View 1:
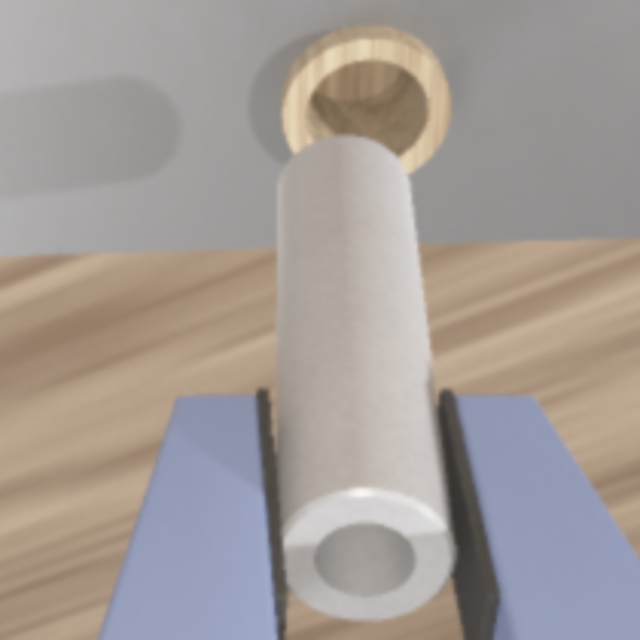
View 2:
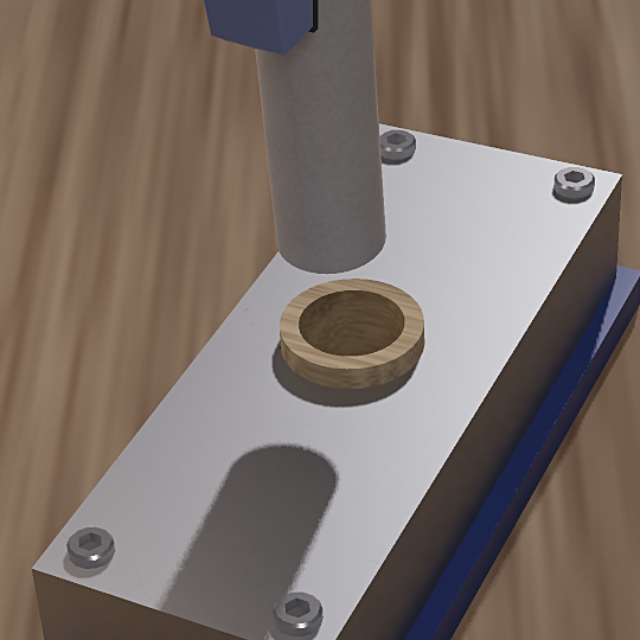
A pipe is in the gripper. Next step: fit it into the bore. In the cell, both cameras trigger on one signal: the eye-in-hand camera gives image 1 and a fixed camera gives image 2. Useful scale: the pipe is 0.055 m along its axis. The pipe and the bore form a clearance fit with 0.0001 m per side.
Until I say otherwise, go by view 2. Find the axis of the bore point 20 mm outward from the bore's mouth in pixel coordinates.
(346,203)
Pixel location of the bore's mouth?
(351,322)
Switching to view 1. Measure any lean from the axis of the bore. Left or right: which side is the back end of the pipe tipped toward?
Left
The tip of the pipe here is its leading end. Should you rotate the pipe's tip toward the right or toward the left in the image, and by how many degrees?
Toward the left, 4°
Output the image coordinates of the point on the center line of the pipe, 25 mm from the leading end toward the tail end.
(351,332)
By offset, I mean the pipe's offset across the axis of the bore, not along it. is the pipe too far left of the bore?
yes
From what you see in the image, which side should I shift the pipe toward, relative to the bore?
The right
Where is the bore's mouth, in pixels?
(367,114)
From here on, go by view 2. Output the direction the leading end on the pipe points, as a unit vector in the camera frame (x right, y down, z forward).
[0.13, 0.73, 0.67]
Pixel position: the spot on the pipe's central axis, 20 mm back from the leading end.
(320,114)
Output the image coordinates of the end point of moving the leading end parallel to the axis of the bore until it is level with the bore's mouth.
(336,341)
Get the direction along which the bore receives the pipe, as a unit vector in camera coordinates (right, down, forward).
[0.09, 0.77, 0.63]
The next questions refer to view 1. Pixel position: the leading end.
(343,192)
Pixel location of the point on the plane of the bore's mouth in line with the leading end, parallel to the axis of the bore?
(328,113)
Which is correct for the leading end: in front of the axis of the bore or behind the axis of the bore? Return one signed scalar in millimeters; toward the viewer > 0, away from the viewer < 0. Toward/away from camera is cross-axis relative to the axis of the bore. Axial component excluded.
1.1
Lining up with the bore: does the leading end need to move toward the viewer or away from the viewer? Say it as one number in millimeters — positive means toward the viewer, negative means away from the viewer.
-1.1
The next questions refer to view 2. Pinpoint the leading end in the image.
(331,238)
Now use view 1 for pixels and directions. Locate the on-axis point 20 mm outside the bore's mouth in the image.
(388,205)
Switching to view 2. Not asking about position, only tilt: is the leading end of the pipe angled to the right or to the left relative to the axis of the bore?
right
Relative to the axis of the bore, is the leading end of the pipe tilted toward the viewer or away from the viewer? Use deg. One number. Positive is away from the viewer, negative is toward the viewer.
4
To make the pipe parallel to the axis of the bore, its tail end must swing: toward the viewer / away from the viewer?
away
